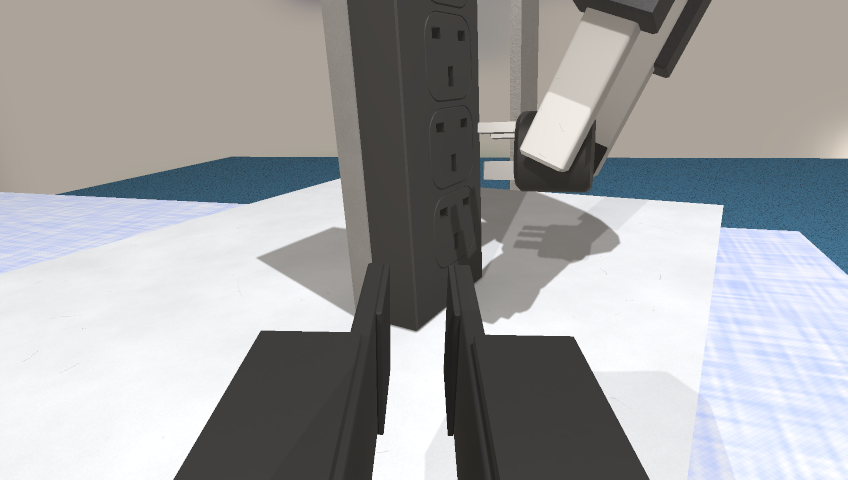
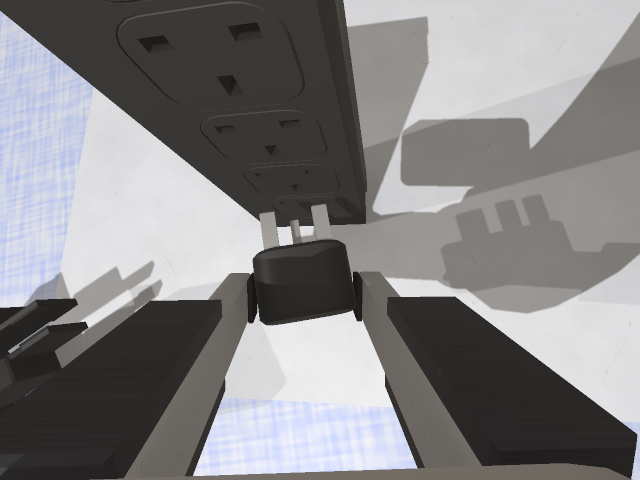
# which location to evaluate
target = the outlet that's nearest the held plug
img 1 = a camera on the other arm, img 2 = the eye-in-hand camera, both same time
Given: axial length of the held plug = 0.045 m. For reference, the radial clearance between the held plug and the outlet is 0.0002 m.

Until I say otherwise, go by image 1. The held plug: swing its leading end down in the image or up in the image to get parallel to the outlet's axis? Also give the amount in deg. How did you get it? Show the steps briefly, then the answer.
Leading end at [484, 153]
30 mm back along its center line: [554, 152]
If it were straight, that would be at [551, 155]
The difference has a component of 2.7 px up in the image
At about 2.46 px/mm, that's 2.7 / 2.46 = 1.1 mm
Its tail end leans asin(1.1 / 30) = 2° that way, so its leading end points down in the image
Answer: Up, 2°

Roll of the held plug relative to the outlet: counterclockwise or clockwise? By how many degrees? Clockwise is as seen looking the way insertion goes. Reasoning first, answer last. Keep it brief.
Across its leading end, its midline runs from [483, 179] to [485, 126]
Matched to the outlet, that would run from [485, 179] to [484, 126]
So it's rolled about 12° clockwise
Answer: Clockwise, 12°

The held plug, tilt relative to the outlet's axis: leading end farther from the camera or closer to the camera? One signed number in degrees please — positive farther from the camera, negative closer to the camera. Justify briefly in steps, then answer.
If it were straight, the held plug would be seen about 65° from end-on
It's seen about 76° from end-on
Its tail end leans 76 - 65 = 11° farther from the camera, so its leading end points closer to the camera
Answer: -11
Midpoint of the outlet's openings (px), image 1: [453, 146]
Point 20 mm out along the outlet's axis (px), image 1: [493, 147]
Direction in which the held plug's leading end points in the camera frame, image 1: [-0.93, -0.06, 0.36]
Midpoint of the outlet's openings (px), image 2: [293, 182]
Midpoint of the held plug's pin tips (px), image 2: [293, 217]
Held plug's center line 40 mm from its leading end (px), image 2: [307, 305]
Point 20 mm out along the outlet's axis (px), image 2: [292, 224]
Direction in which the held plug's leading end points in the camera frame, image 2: [-0.17, -0.95, 0.26]
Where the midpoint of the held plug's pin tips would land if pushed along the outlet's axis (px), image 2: [294, 184]
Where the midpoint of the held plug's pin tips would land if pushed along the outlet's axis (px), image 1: [453, 152]

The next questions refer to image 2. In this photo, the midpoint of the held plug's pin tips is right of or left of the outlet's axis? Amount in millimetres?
Right, 0.5 mm

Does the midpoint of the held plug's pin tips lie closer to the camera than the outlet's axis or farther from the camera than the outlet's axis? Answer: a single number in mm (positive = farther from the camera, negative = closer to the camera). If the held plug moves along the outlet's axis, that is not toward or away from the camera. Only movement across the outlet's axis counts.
2.5

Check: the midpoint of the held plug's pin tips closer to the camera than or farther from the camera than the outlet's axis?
Farther
